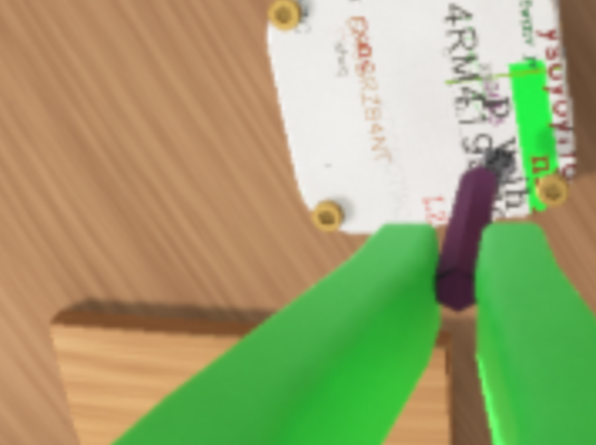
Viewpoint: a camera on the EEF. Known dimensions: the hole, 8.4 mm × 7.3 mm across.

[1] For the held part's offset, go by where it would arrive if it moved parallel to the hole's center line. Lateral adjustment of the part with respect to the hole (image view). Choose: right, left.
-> Right
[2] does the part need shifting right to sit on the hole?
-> yes
